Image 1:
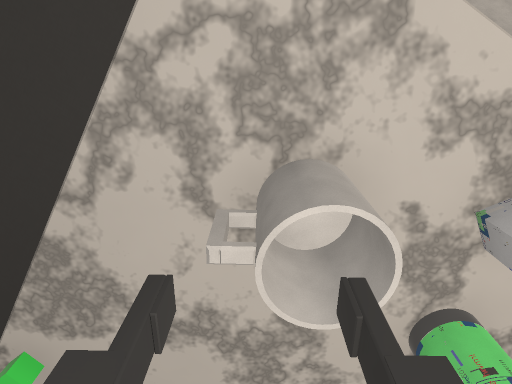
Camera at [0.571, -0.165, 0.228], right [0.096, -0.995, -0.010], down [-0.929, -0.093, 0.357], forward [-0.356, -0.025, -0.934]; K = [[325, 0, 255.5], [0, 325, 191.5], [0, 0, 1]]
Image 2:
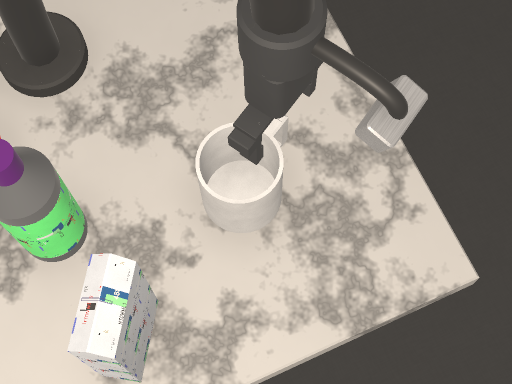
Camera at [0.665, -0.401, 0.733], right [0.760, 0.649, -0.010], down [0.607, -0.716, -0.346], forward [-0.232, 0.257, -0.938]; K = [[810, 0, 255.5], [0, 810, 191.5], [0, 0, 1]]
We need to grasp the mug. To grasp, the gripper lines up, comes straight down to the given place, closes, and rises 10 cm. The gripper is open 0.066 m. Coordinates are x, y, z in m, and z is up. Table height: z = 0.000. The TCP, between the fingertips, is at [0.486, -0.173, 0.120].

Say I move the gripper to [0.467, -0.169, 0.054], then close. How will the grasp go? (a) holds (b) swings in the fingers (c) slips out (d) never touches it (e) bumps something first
a

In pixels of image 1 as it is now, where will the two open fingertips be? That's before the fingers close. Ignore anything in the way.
[195, 248] and [302, 250]
